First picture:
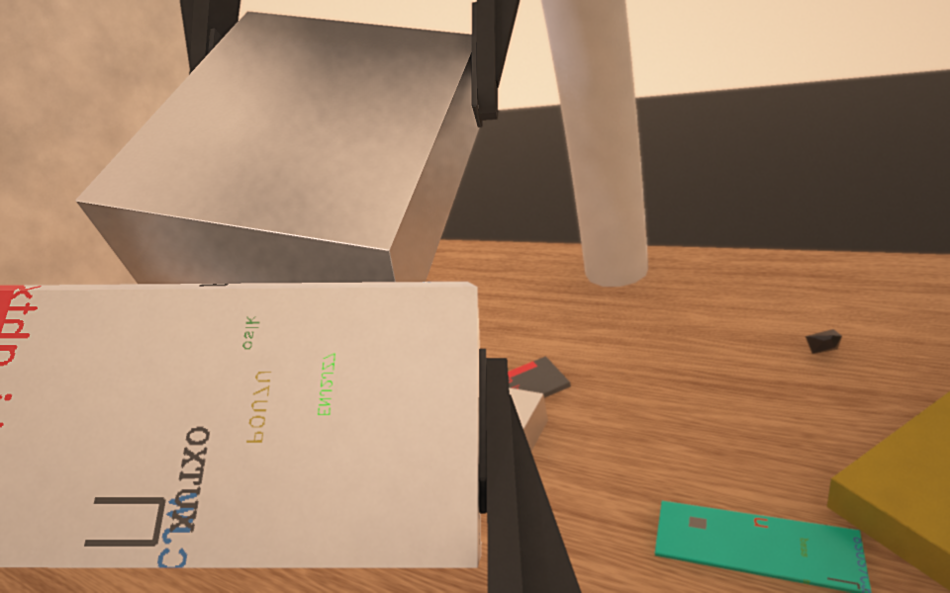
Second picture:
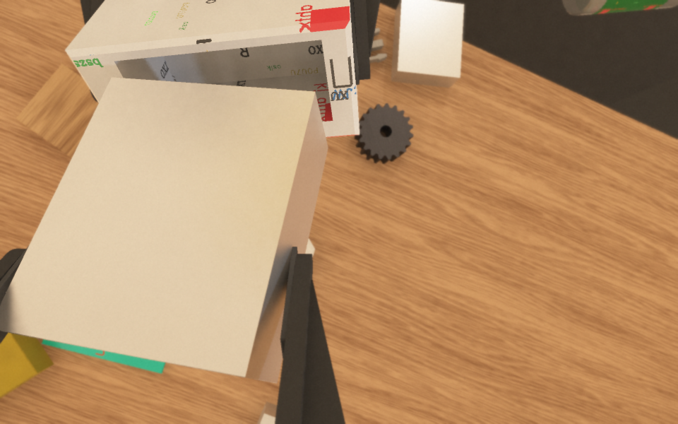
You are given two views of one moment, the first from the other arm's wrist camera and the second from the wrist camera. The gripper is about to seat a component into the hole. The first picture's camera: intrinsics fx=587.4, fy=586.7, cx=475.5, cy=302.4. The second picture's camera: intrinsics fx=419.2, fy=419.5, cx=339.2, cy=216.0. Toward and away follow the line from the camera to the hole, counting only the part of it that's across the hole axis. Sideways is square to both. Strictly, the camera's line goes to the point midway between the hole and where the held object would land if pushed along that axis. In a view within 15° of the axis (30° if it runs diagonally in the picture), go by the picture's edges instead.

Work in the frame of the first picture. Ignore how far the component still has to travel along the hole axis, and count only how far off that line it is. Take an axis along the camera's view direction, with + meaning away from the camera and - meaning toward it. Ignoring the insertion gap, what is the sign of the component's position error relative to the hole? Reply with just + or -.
+
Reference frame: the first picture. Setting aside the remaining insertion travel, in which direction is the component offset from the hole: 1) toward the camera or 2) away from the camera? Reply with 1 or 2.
2
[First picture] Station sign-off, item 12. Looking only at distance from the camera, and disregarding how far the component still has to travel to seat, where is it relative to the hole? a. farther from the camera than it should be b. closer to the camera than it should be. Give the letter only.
a
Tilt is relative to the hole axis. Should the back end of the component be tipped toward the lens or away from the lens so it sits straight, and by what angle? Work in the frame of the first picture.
Toward the lens, 9.6°
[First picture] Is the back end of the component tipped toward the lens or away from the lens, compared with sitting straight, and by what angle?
Away from the lens, 9.6°
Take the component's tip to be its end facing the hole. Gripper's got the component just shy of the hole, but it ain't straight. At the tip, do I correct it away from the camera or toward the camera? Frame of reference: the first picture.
Away
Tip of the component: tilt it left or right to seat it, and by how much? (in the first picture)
Right by 17.5°
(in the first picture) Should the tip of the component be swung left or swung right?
It should be swung right.
